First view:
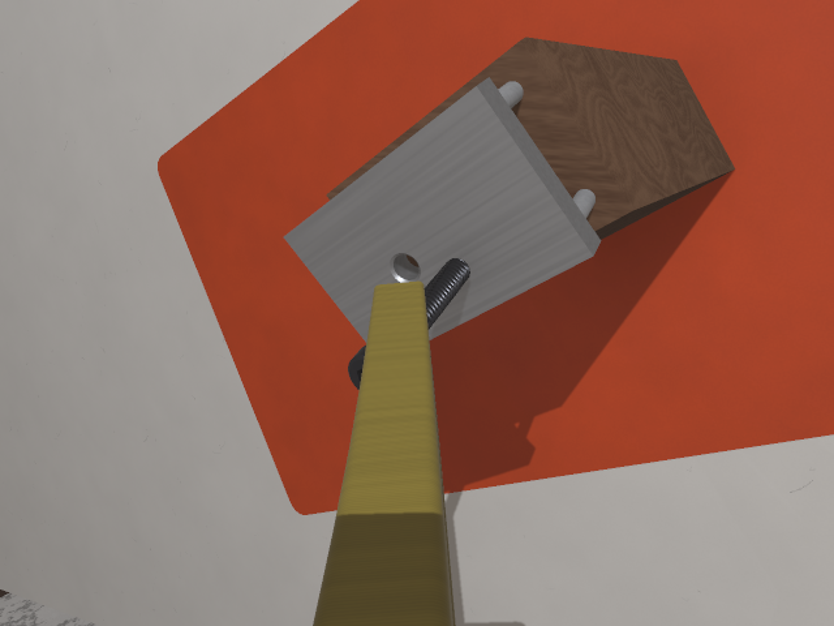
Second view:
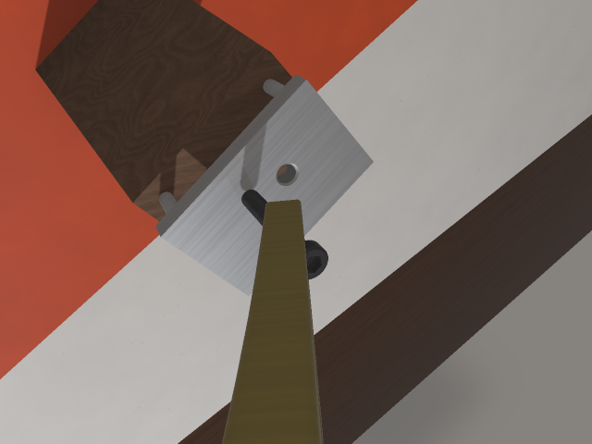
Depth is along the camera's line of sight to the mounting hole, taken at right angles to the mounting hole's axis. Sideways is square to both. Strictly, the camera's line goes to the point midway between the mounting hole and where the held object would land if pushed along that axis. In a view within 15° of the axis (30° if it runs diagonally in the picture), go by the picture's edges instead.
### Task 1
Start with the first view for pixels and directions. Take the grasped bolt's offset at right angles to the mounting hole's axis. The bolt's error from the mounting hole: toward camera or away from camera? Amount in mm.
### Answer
Toward camera, 11.5 mm.
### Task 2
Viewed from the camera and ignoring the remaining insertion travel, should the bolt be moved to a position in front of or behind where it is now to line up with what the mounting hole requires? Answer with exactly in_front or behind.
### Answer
behind
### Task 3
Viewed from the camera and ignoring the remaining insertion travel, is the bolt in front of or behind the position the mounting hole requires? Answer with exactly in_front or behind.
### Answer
in_front
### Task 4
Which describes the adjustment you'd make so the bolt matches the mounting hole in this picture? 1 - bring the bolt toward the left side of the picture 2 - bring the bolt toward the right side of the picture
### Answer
1
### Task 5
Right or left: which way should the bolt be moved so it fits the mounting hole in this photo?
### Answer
left
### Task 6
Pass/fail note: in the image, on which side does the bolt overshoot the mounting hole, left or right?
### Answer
Right
